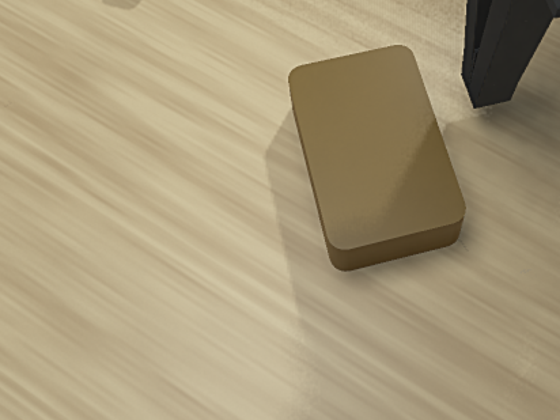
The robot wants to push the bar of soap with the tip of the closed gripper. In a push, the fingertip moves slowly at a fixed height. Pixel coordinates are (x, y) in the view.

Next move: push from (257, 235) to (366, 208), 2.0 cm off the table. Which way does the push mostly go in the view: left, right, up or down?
right

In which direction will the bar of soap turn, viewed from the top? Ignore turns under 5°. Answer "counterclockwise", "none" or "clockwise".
counterclockwise
